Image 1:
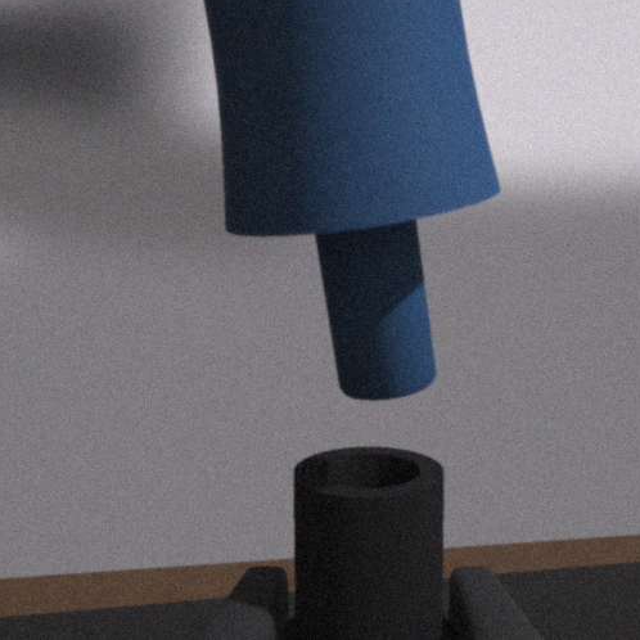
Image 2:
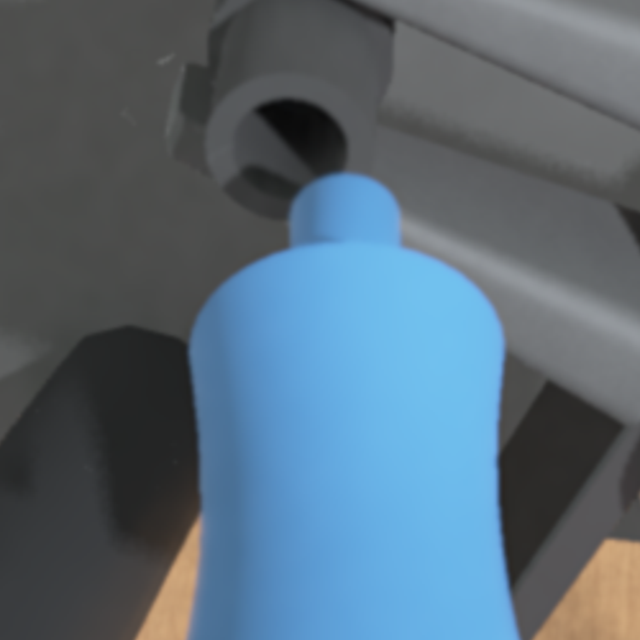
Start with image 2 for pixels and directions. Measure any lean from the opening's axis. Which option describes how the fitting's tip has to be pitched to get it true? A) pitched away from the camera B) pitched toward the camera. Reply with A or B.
A
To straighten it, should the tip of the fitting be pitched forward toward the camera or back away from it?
The tip should be pitched back away from the camera.
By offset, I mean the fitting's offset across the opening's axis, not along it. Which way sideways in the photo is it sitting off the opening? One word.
right
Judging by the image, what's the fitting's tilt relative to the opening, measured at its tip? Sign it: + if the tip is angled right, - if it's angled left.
-3°
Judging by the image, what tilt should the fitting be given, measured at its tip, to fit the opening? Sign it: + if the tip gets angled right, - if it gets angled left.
3°
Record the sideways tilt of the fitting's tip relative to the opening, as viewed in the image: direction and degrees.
Left, 3°
